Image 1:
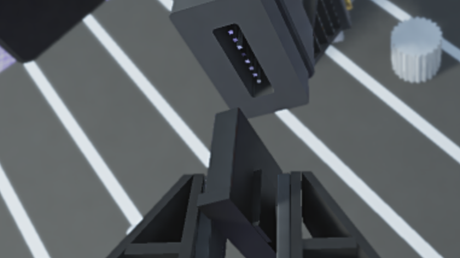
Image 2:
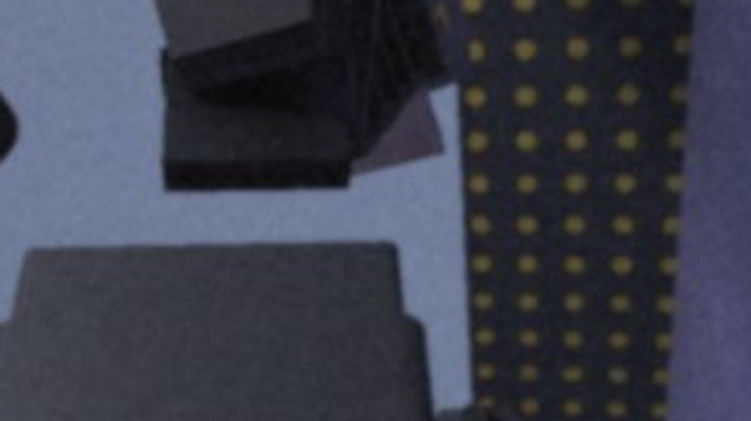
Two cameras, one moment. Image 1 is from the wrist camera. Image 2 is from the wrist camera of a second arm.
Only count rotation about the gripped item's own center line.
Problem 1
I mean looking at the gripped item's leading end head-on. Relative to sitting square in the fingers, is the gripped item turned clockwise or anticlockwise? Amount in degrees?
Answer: 20° clockwise

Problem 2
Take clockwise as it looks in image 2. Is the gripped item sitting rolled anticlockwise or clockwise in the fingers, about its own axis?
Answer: clockwise
